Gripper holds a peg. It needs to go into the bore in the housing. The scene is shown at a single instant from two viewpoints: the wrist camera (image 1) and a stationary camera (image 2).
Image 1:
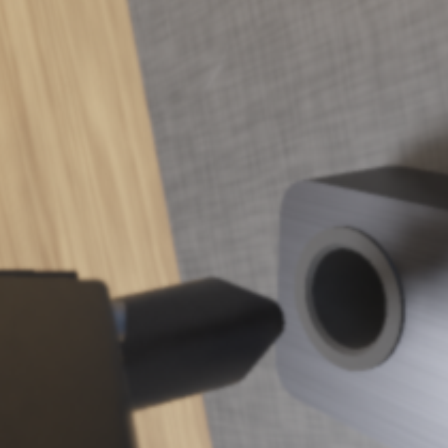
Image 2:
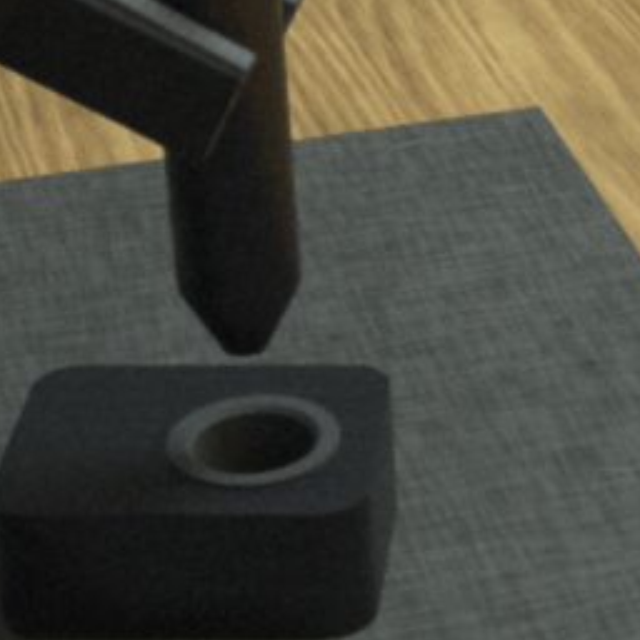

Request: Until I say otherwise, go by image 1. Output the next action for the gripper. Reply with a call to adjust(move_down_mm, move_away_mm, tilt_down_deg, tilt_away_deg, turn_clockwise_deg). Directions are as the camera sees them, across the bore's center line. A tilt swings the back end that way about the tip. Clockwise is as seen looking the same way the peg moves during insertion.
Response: adjust(0.0, 0.0, 0, 0, 0)
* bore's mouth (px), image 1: (343, 300)
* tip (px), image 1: (271, 318)
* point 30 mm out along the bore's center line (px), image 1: (223, 330)
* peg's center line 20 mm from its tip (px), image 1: (185, 339)
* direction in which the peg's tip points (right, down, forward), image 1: [0.88, -0.21, 0.43]
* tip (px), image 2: (244, 345)
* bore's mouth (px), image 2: (253, 438)
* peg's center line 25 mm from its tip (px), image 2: (233, 213)
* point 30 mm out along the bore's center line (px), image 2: (239, 285)
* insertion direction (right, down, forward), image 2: [0.00, 0.89, 0.45]
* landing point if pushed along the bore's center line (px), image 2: (253, 438)
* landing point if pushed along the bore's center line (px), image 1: (344, 300)
